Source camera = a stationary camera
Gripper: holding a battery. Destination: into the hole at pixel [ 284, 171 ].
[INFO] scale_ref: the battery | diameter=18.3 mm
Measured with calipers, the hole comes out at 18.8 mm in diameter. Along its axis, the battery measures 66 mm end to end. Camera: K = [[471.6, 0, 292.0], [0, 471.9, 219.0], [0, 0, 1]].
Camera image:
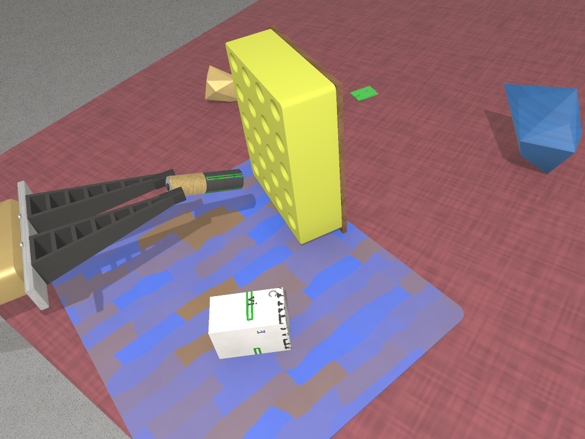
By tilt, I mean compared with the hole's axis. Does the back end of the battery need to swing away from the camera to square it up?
Yes

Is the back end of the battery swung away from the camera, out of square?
No

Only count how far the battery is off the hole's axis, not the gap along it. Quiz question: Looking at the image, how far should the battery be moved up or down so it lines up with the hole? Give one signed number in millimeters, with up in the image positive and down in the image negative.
-8.5 mm

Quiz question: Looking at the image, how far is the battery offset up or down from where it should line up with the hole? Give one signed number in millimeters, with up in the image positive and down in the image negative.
+8.5 mm

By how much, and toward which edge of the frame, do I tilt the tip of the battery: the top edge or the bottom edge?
13° toward the top edge
